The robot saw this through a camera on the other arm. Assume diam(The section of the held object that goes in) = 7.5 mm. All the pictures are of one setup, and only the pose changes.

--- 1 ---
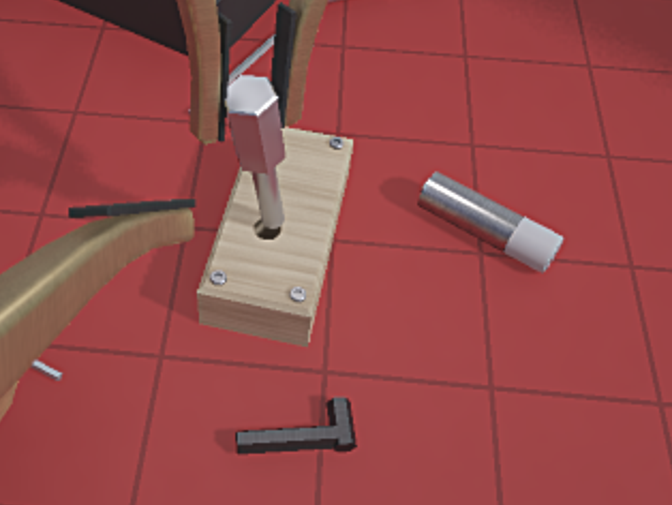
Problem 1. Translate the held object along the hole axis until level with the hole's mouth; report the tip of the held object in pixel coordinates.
(273,226)
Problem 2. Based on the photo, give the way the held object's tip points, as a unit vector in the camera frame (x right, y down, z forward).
[0.12, 0.52, 0.84]
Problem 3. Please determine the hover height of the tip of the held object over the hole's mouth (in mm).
3.0 mm

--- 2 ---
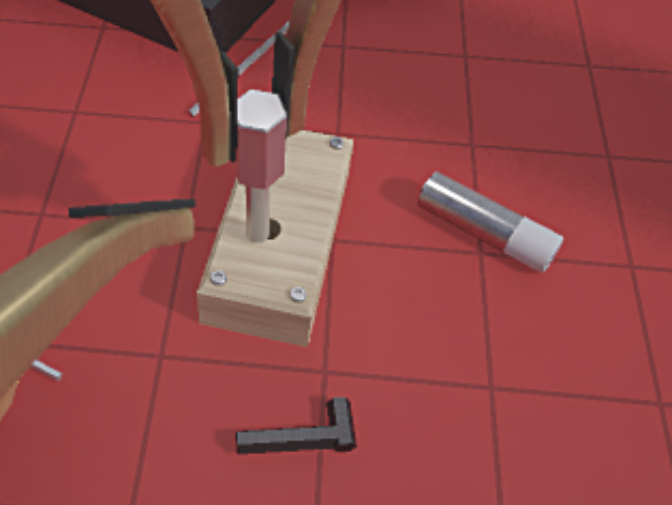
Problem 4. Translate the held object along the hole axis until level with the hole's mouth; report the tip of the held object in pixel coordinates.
(257,236)
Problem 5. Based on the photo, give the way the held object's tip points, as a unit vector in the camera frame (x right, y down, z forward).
[-0.01, 0.53, 0.85]
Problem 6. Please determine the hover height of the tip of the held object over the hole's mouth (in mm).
1.0 mm

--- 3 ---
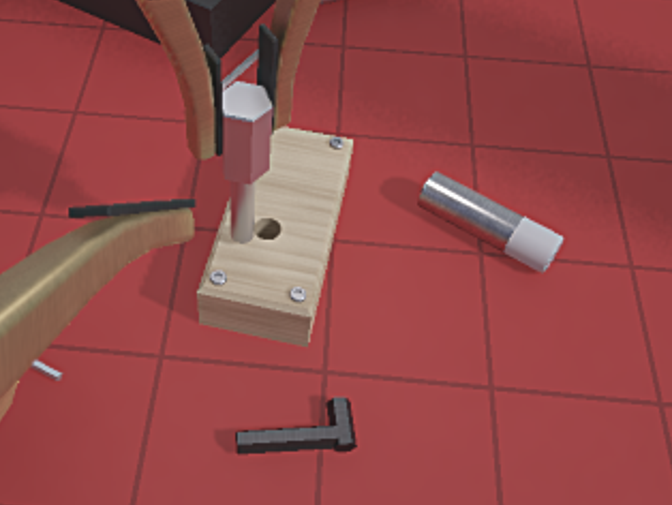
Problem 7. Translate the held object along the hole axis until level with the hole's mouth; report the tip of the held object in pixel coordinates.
(242,241)
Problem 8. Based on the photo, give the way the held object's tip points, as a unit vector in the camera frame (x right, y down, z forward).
[-0.03, 0.57, 0.82]
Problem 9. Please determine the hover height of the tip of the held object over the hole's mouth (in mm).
3.0 mm

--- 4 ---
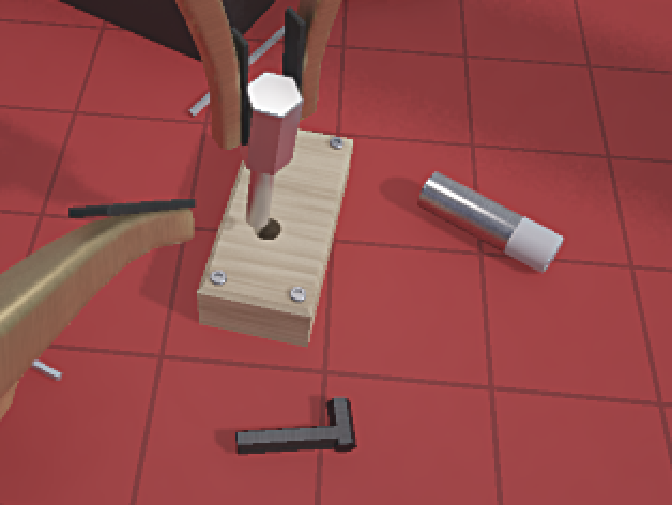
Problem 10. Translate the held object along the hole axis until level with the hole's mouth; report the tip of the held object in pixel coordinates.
(256,236)
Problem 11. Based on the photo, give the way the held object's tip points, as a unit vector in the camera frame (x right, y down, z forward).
[-0.08, 0.50, 0.86]
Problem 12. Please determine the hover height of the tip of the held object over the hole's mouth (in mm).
8.8 mm

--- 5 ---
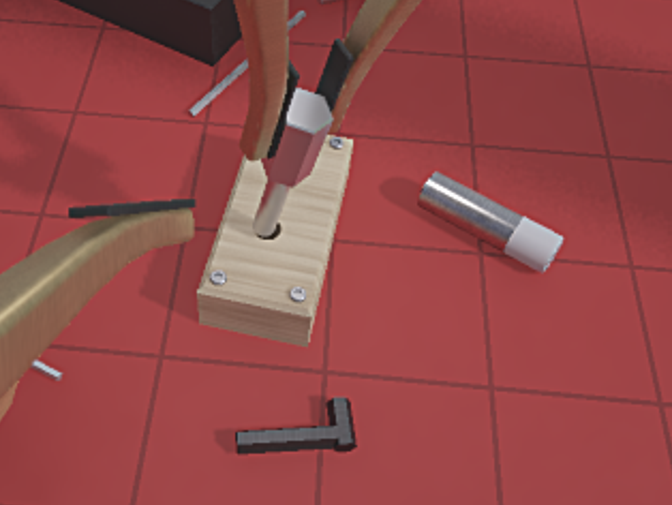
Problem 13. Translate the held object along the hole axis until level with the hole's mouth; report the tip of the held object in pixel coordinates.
(263,232)
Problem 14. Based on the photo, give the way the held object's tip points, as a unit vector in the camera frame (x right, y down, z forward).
[-0.18, 0.49, 0.85]
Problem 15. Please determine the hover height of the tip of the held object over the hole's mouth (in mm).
2.4 mm

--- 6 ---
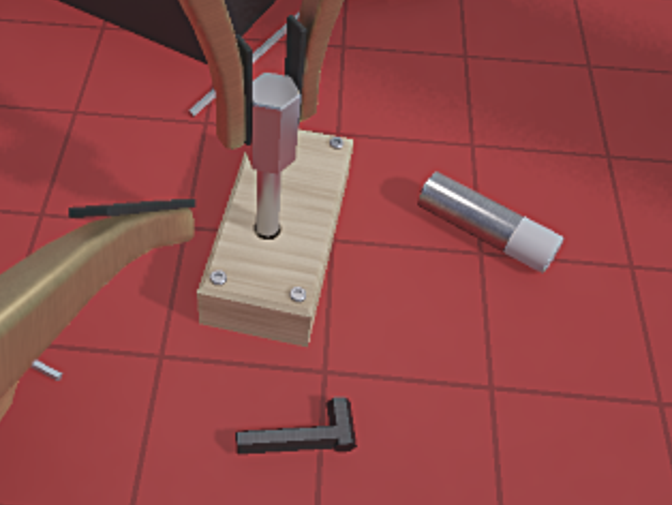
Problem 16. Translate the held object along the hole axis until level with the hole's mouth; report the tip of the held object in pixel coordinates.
(267,228)
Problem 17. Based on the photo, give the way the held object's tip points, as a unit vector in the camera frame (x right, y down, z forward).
[-0.02, 0.60, 0.80]
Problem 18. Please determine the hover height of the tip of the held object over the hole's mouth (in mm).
0.2 mm

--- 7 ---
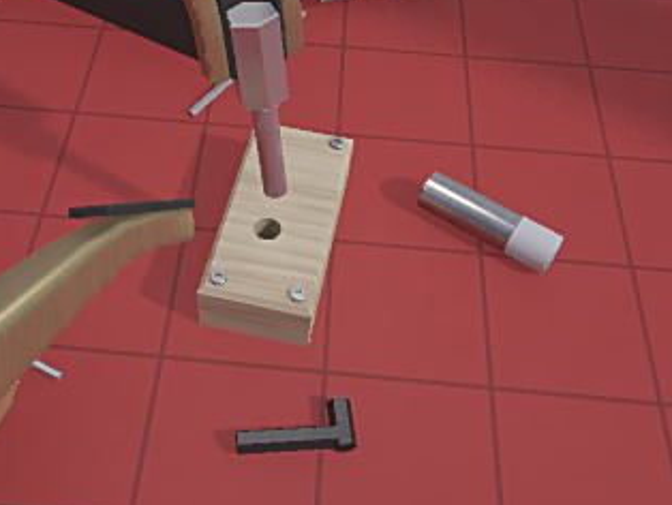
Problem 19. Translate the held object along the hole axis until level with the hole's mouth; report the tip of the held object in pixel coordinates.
(274,226)
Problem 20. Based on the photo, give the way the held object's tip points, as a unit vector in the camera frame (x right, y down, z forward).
[0.12, 0.74, 0.67]
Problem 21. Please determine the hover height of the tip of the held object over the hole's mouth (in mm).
17.0 mm

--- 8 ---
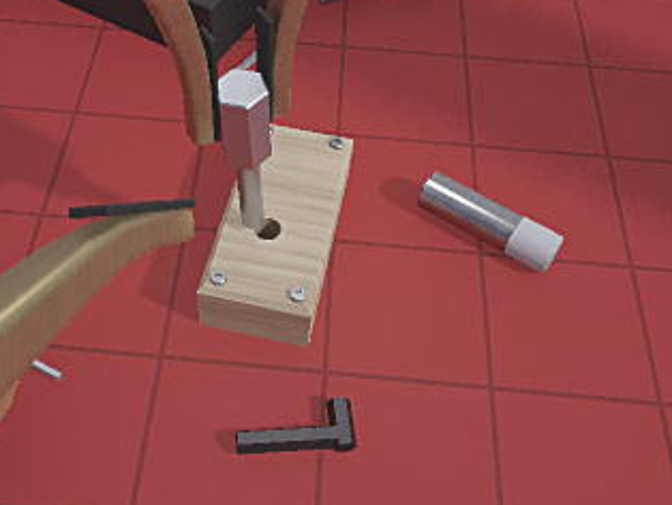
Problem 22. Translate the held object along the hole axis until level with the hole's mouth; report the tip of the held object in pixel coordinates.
(253,226)
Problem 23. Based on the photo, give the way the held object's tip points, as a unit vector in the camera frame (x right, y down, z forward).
[0.05, 0.56, 0.83]
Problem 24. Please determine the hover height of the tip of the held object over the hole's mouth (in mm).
3.0 mm
